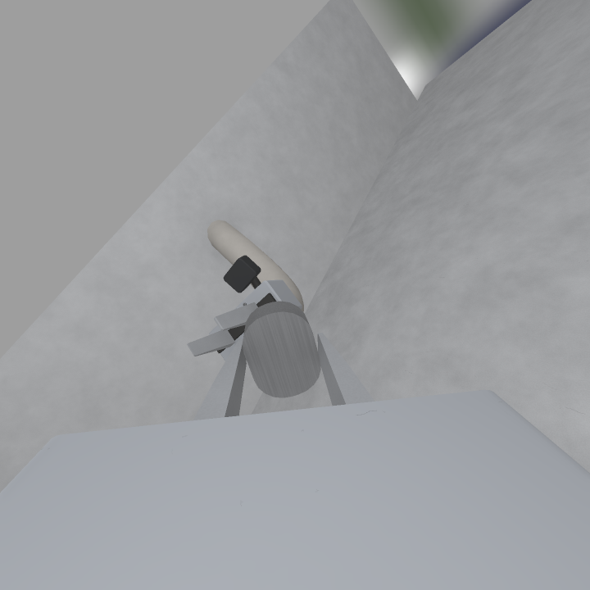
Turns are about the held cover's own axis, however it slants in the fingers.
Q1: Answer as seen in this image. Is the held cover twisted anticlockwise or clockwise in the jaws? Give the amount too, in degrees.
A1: anticlockwise, 12 deg
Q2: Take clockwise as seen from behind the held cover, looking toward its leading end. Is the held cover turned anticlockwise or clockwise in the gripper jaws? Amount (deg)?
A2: anticlockwise, 12 deg
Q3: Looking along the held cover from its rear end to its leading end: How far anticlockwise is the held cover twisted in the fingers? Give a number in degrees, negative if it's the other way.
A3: 12
